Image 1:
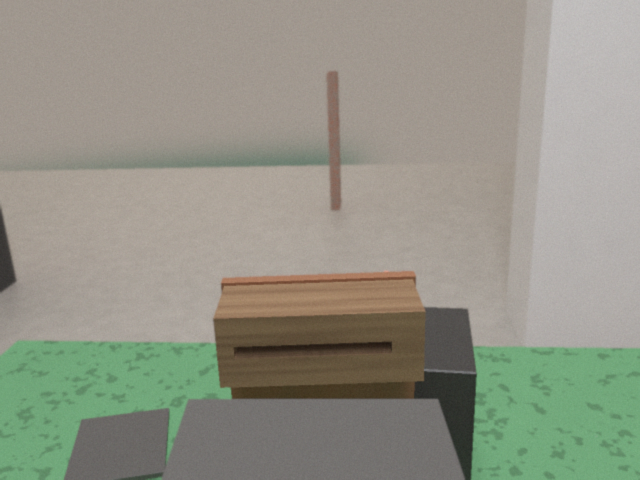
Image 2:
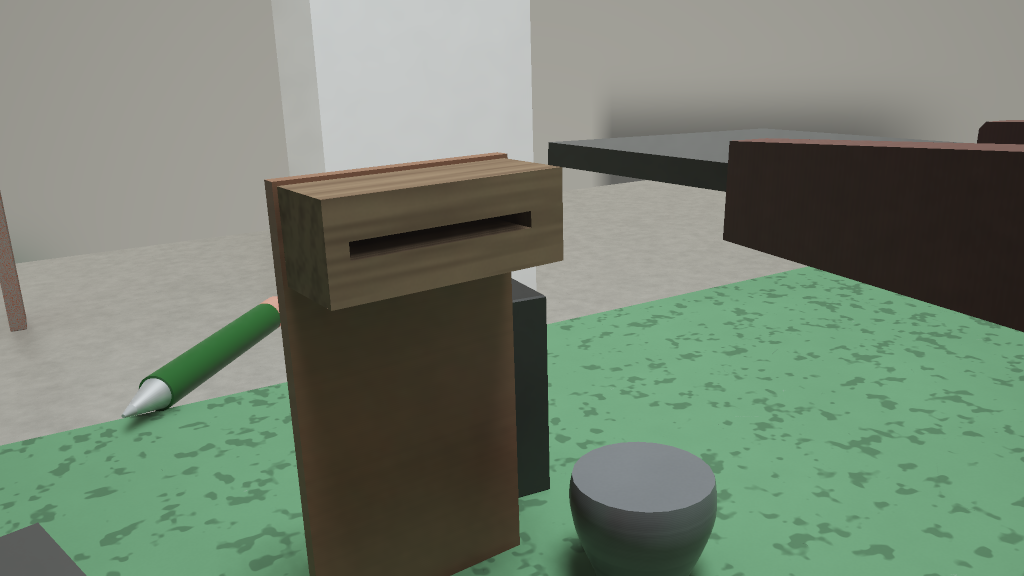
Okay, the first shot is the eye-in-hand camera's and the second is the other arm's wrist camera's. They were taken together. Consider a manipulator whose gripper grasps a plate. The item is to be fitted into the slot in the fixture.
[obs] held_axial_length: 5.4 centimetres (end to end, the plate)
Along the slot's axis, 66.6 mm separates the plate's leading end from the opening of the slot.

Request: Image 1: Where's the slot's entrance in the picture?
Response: x=312, y=350
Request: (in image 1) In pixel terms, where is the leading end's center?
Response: x=313, y=405
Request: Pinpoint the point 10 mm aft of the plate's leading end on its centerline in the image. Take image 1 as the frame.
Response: x=313, y=438
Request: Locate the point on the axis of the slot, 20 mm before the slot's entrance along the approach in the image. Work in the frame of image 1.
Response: x=312, y=386
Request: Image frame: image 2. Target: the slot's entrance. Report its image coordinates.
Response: x=446, y=234
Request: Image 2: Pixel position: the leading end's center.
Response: x=665, y=144
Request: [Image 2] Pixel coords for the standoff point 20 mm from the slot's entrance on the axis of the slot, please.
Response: x=496, y=249
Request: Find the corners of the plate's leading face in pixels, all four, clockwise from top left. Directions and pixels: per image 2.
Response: x=547, y=142, x=762, y=128, x=760, y=146, x=547, y=164
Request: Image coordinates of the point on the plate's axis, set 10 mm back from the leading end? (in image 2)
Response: x=714, y=149
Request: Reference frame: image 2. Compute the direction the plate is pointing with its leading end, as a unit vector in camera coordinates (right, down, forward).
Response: [-0.58, -0.21, 0.78]
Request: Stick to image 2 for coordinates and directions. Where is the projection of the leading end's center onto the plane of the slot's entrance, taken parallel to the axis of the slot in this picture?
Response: x=444, y=122
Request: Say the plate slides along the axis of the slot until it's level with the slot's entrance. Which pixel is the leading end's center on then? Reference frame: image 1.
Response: x=313, y=273
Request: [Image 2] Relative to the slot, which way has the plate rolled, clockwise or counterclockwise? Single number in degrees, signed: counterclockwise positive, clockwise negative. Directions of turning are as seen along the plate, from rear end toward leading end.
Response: -2
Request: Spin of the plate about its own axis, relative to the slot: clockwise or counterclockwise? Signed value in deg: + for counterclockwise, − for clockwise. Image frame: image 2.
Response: -2
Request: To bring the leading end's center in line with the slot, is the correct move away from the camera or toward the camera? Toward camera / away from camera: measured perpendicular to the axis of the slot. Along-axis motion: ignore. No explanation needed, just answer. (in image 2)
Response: away
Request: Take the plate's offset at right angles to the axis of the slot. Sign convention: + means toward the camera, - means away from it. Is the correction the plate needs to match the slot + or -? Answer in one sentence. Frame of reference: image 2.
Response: The correction is -.
